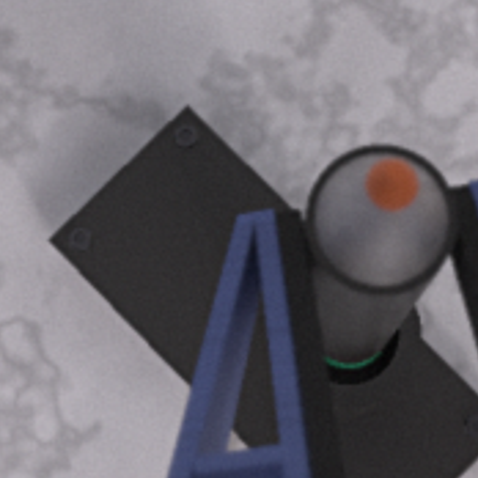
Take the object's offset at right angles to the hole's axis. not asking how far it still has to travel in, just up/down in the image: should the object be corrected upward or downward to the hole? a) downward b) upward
a
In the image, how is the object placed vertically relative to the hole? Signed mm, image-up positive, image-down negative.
+0.8 mm
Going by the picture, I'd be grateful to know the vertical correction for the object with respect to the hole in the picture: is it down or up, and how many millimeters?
Down, 0.8 mm
